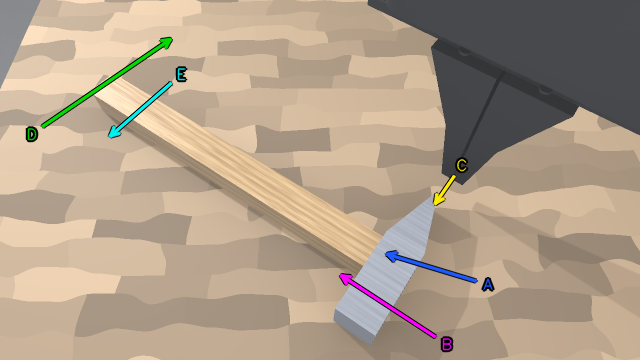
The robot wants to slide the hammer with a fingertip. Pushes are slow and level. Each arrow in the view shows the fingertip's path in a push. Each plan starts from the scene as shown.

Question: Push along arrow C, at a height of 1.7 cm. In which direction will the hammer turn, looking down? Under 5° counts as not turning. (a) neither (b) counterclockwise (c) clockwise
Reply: a

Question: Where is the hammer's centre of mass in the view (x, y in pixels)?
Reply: [363, 255]

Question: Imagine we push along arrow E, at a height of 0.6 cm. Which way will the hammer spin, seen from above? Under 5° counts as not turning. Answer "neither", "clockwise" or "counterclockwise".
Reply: counterclockwise
